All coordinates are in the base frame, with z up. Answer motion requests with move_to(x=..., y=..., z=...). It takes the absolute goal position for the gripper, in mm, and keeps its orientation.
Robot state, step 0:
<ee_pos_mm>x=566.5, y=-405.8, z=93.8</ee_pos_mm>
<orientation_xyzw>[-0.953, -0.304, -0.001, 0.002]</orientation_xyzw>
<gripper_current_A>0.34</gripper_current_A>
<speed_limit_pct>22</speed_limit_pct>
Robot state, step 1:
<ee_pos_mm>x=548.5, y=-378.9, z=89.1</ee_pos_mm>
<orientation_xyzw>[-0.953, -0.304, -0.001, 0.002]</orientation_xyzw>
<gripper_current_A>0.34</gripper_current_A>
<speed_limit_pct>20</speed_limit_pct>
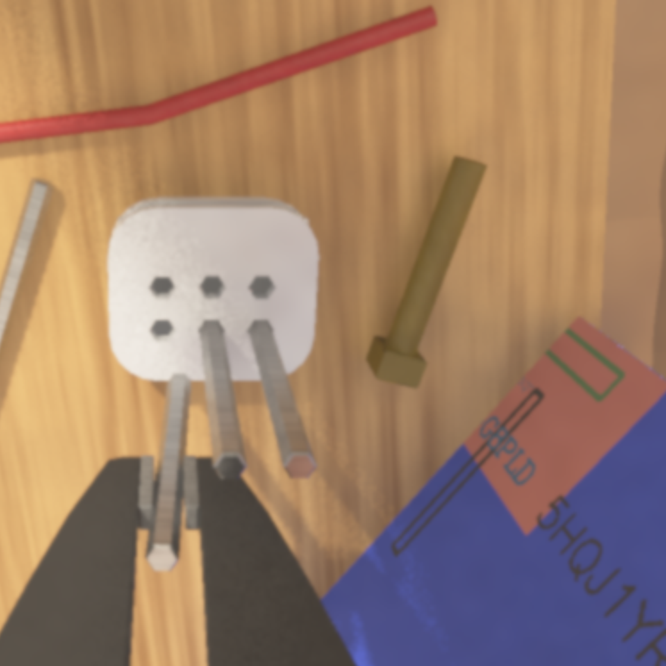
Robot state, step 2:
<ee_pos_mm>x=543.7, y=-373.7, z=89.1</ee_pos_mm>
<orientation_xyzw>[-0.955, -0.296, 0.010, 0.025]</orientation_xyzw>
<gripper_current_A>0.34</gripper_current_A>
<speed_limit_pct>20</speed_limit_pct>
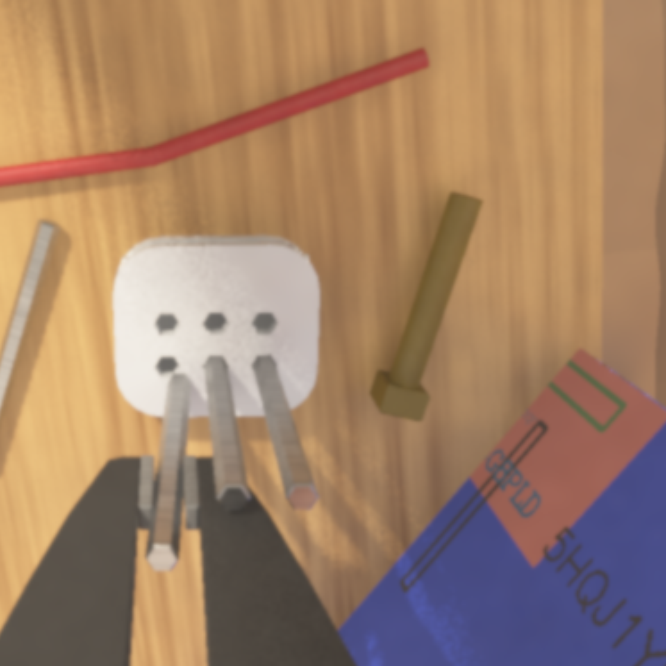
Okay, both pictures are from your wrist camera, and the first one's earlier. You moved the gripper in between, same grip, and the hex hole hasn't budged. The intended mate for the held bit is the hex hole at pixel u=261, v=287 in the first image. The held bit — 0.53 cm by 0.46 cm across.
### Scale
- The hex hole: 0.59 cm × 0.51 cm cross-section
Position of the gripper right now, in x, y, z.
x=543.7, y=-373.7, z=89.1
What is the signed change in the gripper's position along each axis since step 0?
x=-22.8, y=32.1, z=-4.7
